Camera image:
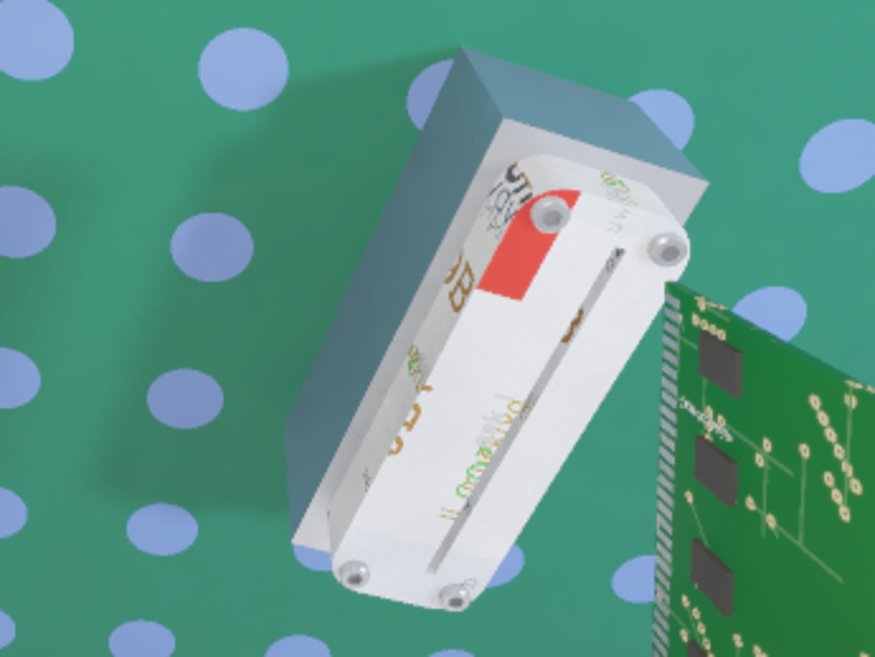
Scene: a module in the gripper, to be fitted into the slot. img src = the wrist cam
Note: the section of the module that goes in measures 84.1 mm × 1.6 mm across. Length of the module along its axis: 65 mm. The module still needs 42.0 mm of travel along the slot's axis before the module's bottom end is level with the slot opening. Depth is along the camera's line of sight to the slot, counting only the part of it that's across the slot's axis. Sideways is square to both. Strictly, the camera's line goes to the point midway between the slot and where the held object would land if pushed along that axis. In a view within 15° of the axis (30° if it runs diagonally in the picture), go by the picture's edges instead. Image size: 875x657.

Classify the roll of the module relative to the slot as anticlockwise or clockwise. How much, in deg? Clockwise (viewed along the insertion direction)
anticlockwise, 18°
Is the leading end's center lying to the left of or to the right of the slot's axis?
right
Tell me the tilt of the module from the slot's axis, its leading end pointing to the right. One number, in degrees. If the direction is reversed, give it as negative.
-13
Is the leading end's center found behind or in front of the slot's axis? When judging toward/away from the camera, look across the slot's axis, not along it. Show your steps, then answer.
Leading end at [659, 568], slot at [516, 425]
Gap along the axis ≈ 42.0 mm
Pushed straight in, it lands at [562, 363]
Its miss has a component of 43.2 px toward the viewer
Scale that way ≈ 4.06 px/mm
Offset = 43.2 / 4.06 = 10.6 mm
So: in front
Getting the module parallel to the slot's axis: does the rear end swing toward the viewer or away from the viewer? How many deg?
away, 15°
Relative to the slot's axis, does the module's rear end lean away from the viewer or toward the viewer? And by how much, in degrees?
toward, 15°
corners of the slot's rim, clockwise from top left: [611, 252], [623, 255], [436, 571], [426, 568]
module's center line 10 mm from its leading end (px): [701, 615]
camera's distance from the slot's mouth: 19.7 cm
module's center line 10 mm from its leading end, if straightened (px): [691, 636]
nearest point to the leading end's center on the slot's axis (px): [596, 639]
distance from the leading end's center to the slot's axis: 16.3 mm
